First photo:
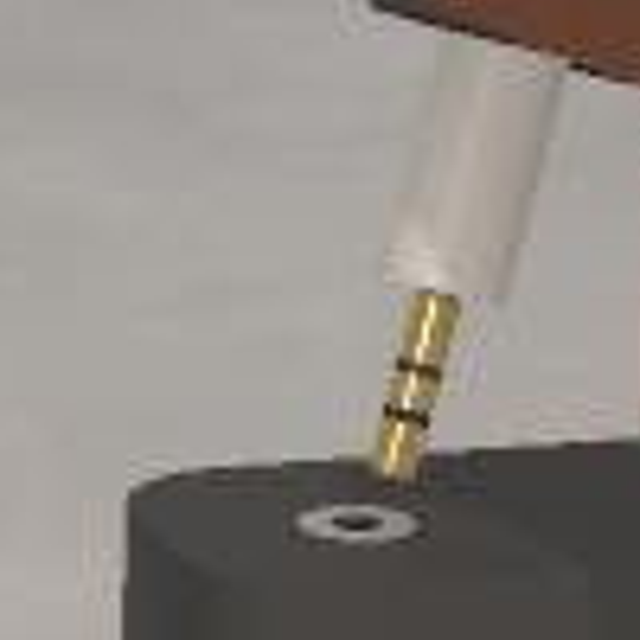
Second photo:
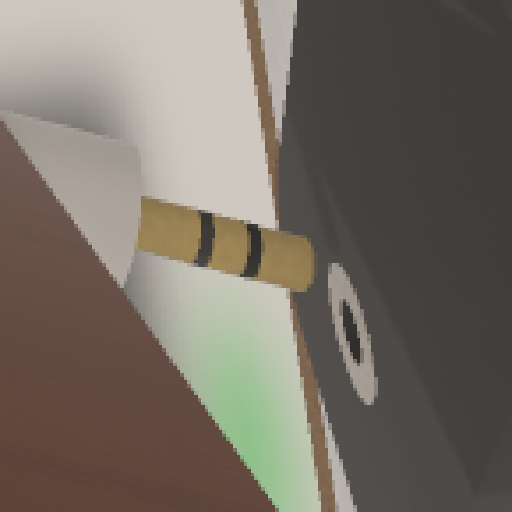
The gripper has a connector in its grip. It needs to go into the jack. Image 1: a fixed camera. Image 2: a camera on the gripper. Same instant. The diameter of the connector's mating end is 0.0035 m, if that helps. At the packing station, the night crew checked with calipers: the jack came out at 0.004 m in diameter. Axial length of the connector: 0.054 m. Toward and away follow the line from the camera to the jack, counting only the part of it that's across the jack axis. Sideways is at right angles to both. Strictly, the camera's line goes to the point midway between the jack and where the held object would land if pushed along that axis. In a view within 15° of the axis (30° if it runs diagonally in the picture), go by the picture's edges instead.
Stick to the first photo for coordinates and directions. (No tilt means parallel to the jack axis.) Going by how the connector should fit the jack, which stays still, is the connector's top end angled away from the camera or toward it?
The top end is angled 16 degrees away from the camera.
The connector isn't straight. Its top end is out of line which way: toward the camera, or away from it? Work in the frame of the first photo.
away
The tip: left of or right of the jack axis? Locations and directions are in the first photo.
right
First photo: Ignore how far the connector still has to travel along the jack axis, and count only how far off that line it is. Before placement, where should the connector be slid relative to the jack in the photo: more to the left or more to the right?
It should be slid more to the left.
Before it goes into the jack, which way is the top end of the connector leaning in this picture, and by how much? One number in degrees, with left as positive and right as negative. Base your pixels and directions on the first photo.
-13°
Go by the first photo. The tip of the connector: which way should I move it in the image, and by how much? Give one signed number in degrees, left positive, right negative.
-13°
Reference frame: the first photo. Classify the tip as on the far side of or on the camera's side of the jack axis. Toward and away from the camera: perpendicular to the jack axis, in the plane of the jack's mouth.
far side
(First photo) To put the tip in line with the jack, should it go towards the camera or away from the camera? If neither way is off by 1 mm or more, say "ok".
towards
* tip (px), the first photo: (390, 478)
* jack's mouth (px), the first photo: (357, 523)
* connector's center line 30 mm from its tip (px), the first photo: (497, 81)
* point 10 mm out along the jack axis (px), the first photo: (362, 390)
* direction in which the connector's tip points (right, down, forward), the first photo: [-0.25, 0.96, -0.11]
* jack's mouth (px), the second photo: (351, 331)
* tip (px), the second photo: (309, 266)
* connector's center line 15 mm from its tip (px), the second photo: (108, 214)
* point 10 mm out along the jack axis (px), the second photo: (211, 345)
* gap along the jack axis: 2.3 mm
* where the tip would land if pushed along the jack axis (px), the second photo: (341, 263)
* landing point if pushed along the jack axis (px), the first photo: (388, 508)
